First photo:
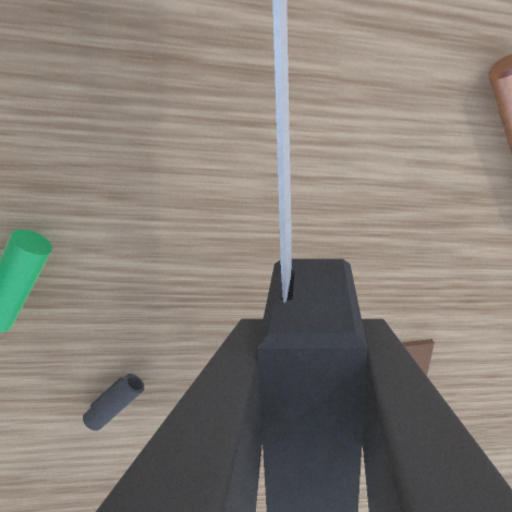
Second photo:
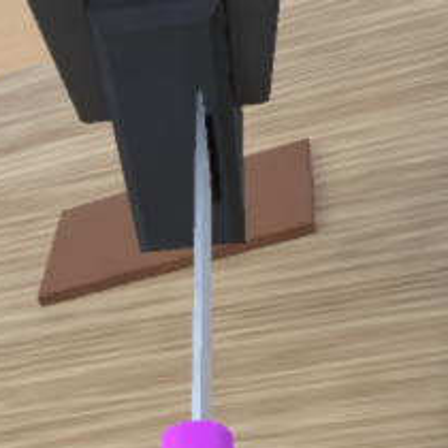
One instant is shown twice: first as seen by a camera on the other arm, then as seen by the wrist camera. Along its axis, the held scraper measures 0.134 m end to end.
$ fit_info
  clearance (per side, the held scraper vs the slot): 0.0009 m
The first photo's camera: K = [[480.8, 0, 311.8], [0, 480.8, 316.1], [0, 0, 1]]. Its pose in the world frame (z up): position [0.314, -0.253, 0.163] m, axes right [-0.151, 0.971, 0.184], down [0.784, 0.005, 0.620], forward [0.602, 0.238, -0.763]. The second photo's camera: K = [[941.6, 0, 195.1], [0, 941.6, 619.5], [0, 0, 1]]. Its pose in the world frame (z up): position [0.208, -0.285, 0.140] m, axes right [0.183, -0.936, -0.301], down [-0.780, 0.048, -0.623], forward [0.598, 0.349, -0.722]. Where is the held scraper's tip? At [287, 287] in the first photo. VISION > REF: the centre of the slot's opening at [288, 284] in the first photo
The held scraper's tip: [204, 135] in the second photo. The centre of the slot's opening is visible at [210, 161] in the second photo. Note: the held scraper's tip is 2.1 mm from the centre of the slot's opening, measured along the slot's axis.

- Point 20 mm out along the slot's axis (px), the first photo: [286, 204]
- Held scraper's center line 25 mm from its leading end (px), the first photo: [284, 178]
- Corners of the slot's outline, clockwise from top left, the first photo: [284, 270], [295, 270], [292, 299], [279, 299]
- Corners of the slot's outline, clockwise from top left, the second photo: [195, 116], [212, 114], [222, 203], [207, 204]
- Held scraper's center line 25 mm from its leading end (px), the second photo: [203, 232]
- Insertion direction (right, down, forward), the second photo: [0.01, -0.89, 0.46]
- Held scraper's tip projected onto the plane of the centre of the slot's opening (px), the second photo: [204, 127]
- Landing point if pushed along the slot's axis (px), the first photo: [287, 295]
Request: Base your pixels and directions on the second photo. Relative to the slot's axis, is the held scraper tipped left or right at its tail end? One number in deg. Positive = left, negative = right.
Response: 0.0
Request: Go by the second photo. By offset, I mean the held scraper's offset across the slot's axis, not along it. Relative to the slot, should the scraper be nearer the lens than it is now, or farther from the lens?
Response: Farther
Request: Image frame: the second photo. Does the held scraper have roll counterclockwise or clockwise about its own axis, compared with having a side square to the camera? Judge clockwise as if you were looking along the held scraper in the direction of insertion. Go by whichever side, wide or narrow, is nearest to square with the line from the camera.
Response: Counterclockwise
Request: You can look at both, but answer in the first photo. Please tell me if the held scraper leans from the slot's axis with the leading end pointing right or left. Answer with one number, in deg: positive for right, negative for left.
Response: 0.0
